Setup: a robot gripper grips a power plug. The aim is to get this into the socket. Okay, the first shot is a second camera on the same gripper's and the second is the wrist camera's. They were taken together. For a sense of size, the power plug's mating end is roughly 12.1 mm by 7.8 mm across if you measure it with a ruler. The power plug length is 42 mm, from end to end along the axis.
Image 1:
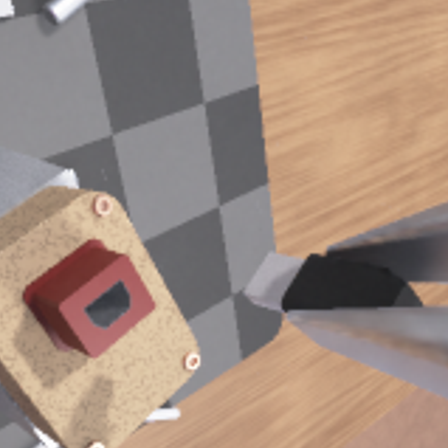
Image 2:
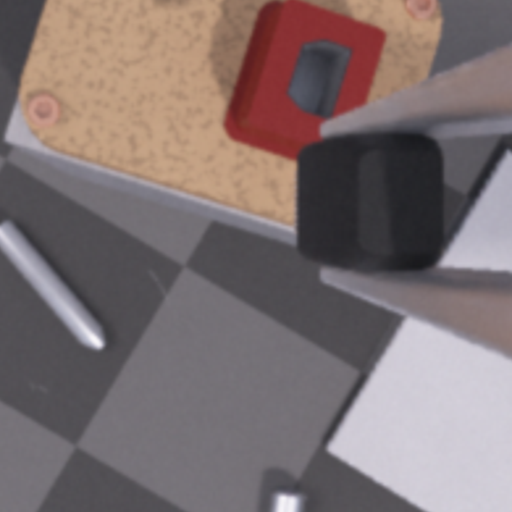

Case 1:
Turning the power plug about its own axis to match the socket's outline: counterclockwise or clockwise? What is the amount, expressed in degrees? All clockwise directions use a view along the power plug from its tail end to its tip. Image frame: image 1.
Clockwise, 18°

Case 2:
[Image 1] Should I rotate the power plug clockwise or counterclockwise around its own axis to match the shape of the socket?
Clockwise

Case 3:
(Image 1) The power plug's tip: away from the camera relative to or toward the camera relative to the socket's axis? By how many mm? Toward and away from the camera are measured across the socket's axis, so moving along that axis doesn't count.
Away, 14.4 mm

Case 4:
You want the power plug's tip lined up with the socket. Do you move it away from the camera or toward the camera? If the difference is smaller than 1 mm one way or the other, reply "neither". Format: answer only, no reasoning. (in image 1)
Toward
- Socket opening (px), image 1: (110, 306)
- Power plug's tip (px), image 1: (264, 281)
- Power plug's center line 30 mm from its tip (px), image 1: (359, 305)
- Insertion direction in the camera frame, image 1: [-0.68, -0.18, 0.71]
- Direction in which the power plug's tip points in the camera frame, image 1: [-0.68, -0.18, 0.71]
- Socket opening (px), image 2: (318, 76)
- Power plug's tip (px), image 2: (321, 202)
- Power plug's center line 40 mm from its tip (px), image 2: (397, 202)
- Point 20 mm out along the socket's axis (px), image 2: (344, 64)
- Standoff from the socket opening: 38.2 mm
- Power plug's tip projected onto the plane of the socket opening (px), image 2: (275, 202)
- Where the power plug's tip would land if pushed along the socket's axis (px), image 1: (173, 257)
